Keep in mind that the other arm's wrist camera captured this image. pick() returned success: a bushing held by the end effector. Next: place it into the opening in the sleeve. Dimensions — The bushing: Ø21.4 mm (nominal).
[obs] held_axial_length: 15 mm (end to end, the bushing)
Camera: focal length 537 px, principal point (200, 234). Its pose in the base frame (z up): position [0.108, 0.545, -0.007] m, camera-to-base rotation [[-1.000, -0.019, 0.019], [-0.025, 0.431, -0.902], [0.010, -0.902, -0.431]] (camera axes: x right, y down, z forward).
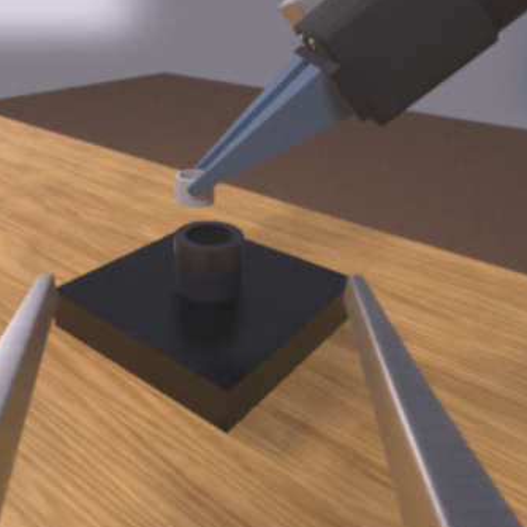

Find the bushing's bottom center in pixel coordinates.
(194, 201)
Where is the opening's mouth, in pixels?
(209, 234)
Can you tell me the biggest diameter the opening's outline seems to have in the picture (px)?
48 px
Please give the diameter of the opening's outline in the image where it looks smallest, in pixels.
21 px
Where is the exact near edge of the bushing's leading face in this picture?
(194, 208)
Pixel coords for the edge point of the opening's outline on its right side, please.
(233, 235)
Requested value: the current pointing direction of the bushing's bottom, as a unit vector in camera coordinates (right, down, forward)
[-0.03, 0.92, 0.39]
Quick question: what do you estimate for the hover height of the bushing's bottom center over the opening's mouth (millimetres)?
19.9 mm
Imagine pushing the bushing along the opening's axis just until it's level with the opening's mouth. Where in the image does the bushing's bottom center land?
(194, 234)
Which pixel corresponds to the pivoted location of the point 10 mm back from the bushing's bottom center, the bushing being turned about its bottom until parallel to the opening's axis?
(194, 184)
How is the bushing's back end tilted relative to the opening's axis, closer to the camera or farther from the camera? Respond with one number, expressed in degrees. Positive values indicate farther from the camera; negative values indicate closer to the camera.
2
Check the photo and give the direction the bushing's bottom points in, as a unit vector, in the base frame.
[0.02, 0.04, -1.00]
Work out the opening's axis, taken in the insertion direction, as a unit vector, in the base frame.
[0.00, 0.00, -1.00]
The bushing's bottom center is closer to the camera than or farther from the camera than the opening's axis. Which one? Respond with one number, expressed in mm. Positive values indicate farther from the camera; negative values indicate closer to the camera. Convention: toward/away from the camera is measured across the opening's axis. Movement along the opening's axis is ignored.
0.1
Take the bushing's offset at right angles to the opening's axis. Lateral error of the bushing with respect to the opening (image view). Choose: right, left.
Left
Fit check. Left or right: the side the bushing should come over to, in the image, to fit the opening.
Right
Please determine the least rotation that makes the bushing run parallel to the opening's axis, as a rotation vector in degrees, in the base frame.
[-2, 1, 0]
